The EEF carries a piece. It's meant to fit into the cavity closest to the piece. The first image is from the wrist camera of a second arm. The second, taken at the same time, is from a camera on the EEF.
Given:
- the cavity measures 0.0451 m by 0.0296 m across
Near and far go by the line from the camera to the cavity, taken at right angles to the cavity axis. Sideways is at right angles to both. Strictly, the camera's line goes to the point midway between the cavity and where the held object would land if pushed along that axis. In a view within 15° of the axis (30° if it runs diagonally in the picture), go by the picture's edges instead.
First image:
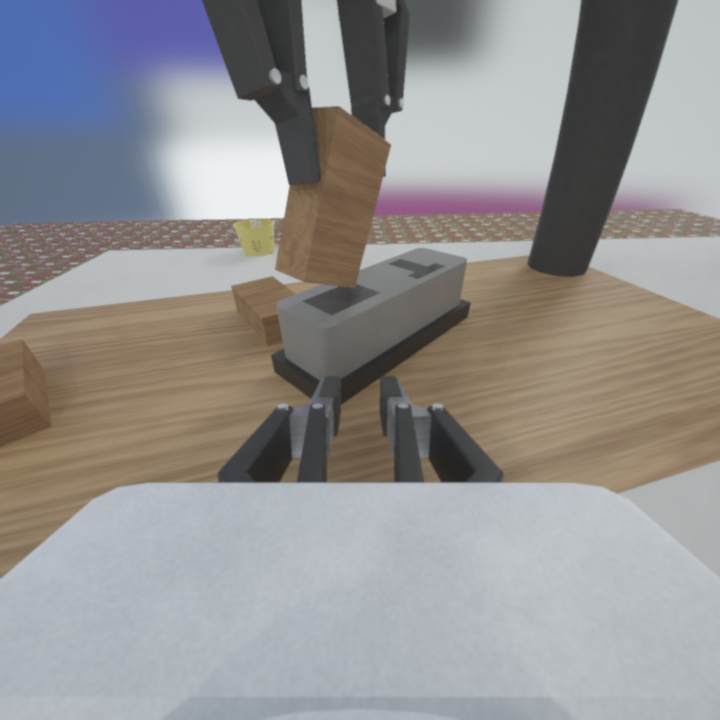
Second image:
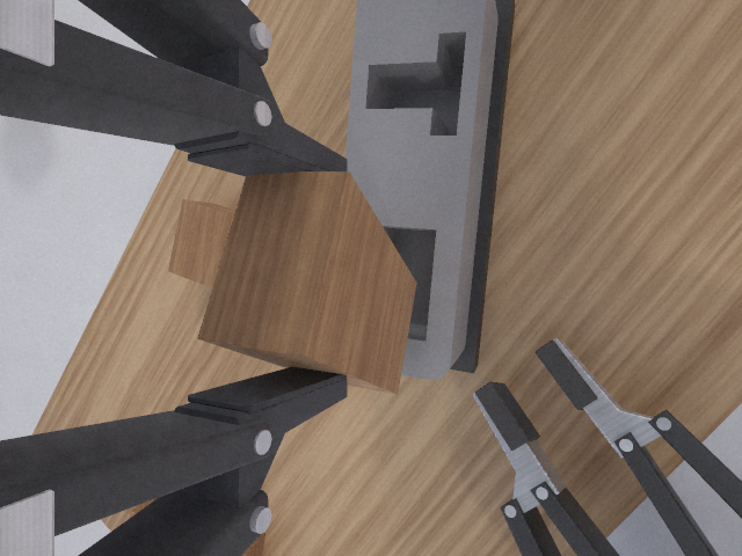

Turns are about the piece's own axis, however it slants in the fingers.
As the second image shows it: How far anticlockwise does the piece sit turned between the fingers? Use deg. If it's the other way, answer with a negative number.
-5.7
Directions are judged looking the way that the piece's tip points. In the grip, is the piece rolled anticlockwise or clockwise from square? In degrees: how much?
Clockwise, 5.7 degrees
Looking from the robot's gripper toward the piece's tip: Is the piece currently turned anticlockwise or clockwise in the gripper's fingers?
Clockwise
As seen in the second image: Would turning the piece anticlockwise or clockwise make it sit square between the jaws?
Anticlockwise
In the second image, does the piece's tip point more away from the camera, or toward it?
Away
